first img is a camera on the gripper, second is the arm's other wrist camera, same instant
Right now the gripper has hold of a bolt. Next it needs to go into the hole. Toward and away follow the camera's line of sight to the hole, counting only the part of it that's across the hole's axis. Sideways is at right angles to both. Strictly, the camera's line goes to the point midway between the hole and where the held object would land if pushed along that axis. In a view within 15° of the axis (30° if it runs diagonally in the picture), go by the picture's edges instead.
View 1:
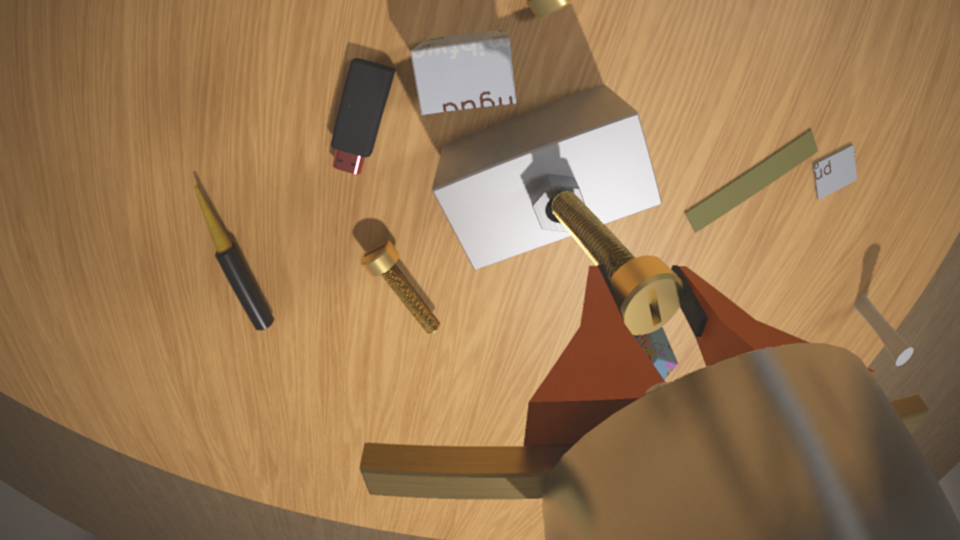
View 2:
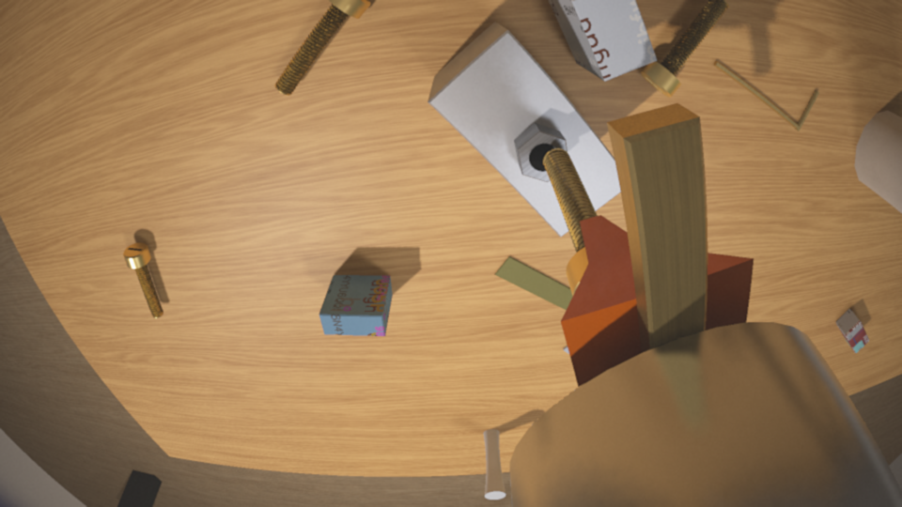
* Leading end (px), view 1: (564, 203)
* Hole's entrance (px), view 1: (560, 209)
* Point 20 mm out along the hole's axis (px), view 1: (569, 238)
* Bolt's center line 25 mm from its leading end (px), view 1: (597, 240)
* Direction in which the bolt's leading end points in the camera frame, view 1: [-0.25, -0.55, 0.80]
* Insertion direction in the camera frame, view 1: [0.00, -0.56, 0.83]
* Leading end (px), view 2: (556, 159)
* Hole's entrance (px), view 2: (543, 157)
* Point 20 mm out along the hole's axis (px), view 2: (555, 180)
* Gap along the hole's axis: 0.0033 m
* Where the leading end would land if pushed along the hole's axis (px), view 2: (554, 155)
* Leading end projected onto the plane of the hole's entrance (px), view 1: (563, 199)
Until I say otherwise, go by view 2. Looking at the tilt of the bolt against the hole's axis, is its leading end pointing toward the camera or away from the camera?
Toward
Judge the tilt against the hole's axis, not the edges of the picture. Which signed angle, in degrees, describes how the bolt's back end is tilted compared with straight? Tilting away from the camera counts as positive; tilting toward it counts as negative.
+14.2°
